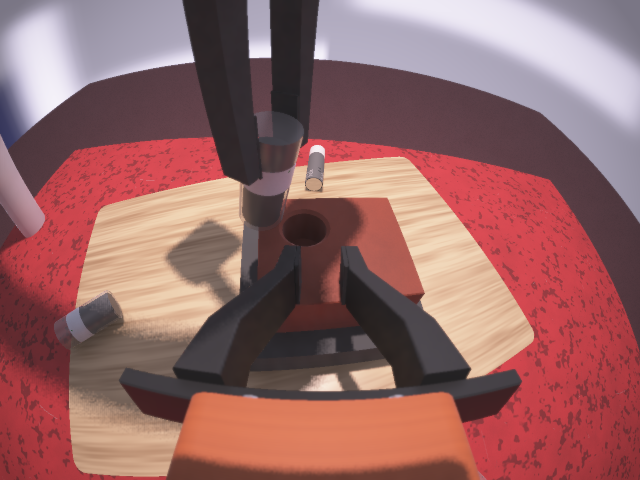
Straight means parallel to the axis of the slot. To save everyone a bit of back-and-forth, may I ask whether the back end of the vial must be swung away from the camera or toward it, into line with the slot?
Away

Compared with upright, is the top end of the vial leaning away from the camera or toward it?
toward

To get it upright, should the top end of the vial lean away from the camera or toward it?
away

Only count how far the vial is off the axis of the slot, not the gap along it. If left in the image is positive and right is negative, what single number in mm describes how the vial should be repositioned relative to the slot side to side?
-24.8 mm

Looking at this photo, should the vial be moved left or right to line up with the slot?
It should be moved right.

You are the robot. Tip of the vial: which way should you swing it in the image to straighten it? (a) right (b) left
a

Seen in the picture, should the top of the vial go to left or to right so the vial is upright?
left

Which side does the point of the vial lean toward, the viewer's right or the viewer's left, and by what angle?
The viewer's left, 9°
